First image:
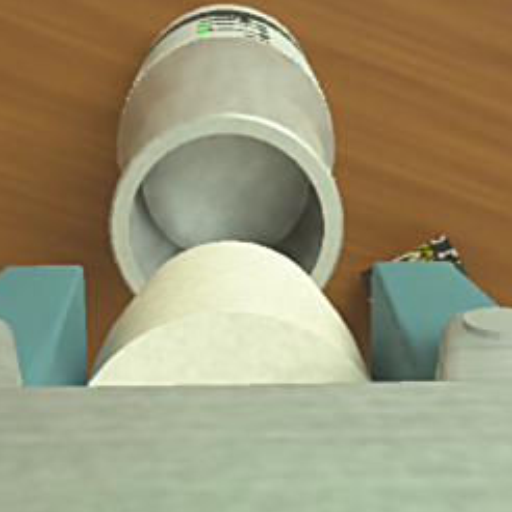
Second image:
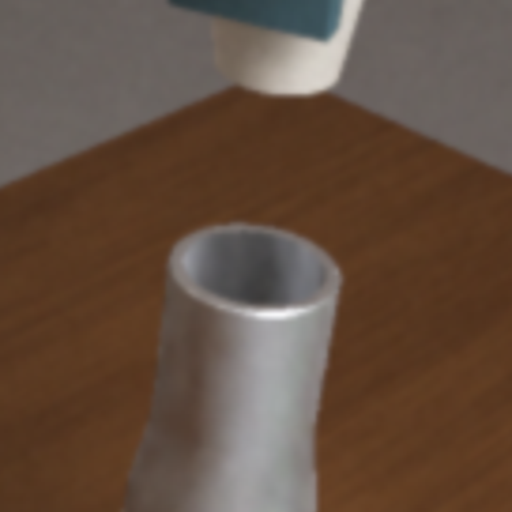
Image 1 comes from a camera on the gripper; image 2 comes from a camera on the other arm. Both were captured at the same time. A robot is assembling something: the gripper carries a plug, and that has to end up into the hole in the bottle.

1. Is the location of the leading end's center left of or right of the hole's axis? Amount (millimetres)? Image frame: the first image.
0 mm
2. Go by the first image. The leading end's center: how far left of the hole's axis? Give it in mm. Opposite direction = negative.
0
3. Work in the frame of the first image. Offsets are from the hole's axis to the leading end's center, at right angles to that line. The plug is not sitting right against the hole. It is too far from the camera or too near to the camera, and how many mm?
Too far from the camera, by 1 mm.
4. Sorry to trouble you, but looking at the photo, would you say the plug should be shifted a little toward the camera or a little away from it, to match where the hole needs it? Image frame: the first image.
toward
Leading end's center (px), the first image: [229, 338]
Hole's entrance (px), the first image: [226, 229]
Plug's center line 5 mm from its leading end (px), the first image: [229, 358]
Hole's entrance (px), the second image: [254, 267]
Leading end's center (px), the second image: [276, 67]
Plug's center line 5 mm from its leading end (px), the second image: [280, 35]
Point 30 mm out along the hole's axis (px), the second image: [280, 92]
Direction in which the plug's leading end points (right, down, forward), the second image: [-0.08, 0.79, 0.61]
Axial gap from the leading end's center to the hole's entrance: 34 mm
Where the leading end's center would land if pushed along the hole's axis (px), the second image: [248, 265]
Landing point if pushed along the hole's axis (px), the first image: [228, 238]
